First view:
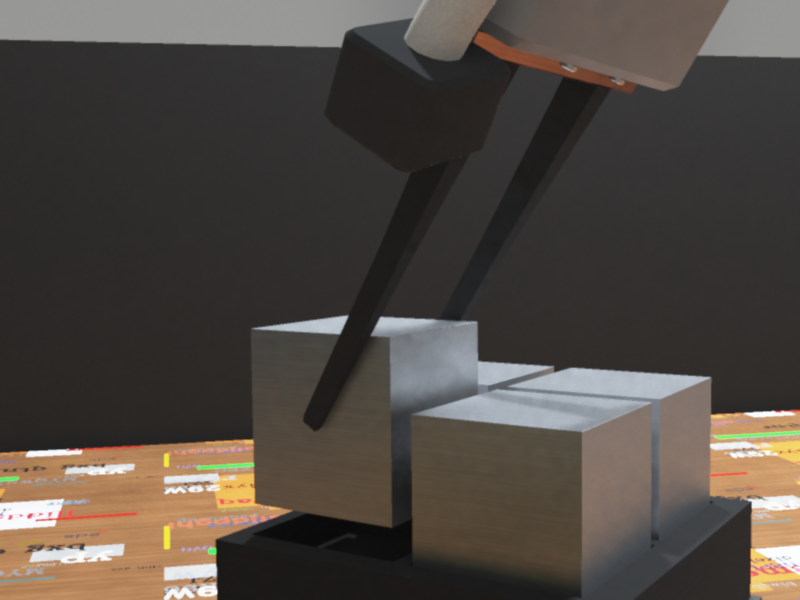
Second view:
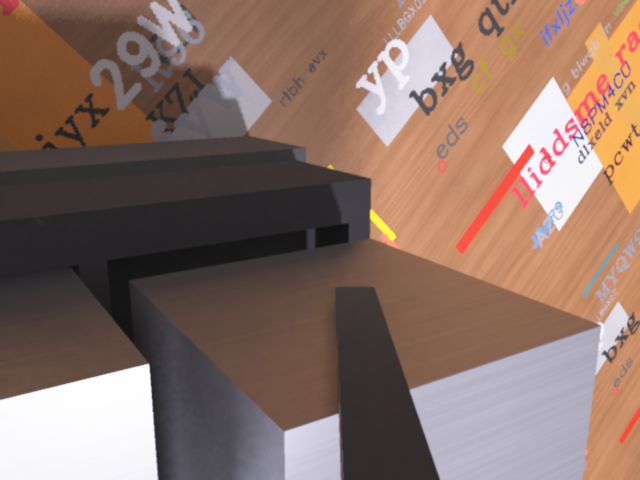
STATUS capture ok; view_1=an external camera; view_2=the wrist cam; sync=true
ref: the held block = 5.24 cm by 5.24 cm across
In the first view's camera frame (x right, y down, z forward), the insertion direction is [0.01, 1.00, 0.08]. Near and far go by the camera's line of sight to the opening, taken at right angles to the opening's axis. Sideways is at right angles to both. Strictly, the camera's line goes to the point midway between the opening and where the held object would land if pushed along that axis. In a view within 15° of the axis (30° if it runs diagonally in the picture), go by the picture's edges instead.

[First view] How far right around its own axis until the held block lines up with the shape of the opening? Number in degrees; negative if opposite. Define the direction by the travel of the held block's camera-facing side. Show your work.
Across its leading end, its midline runs from (305, 486) to (437, 507)
Matched to the opening, that would run from (305, 486) to (437, 507)
So it's rolled about 0°
Answer: 0
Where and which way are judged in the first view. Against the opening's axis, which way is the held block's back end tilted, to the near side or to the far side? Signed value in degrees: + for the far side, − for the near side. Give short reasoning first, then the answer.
Leading end at (368, 496)
30 mm back along its center line: (367, 405)
If it were straight, that would be at (367, 405)
The difference has a component of 0.0 px to the near side
At about 0.52 px/mm, that's 0.0 / 0.52 = 0.0 mm
Its back end leans asin(0.0 / 30) = 0° that way
Answer: 0
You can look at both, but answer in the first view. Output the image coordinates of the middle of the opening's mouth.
(369, 525)
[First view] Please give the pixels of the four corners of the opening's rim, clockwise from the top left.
(250, 534), (349, 496), (482, 517), (393, 561)
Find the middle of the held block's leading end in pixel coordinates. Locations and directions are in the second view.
(266, 378)
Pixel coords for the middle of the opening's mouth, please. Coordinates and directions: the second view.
(244, 359)
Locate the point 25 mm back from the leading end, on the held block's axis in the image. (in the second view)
(331, 436)
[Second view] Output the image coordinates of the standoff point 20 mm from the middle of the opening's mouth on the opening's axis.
(289, 399)
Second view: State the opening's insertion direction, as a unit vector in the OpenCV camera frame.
[-0.53, -0.23, 0.82]
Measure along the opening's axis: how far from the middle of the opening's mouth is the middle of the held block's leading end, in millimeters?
9.6 mm
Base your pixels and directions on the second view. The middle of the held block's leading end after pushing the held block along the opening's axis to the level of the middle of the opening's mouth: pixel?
(245, 360)
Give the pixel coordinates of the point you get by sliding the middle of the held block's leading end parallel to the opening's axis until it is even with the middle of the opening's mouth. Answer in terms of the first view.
(369, 525)
